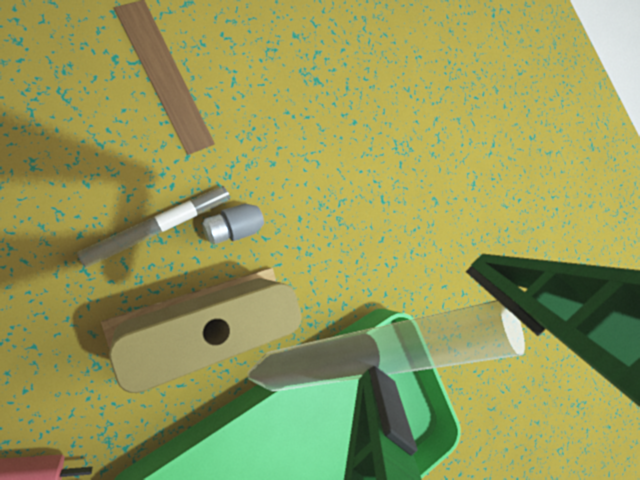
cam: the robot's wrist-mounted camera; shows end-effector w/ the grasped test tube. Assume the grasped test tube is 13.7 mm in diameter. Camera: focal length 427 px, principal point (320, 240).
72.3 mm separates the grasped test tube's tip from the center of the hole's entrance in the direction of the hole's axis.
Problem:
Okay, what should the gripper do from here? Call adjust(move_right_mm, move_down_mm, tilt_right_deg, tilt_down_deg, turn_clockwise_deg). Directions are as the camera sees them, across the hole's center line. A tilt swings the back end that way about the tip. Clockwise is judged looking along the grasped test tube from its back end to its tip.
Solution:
adjust(0.0, -3.0, -27, 17, 0)
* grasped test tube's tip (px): (250, 375)
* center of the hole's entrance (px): (216, 331)
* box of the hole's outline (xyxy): [202, 318, 230, 345]
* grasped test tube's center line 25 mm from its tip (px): (299, 366)
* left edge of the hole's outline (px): (202, 333)
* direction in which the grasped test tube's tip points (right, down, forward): [-0.75, 0.31, 0.58]
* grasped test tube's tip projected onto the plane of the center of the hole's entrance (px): (216, 337)
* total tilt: 33°
